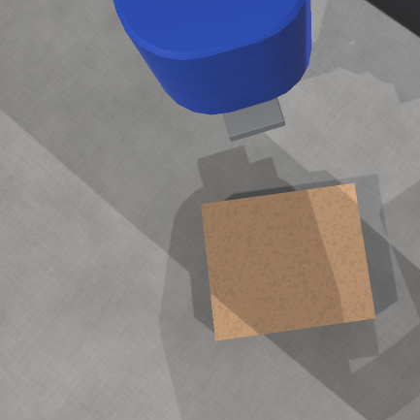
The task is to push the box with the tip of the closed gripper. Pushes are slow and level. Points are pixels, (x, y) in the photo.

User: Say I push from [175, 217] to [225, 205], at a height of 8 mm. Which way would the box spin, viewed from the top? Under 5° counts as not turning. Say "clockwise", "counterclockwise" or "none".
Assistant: clockwise
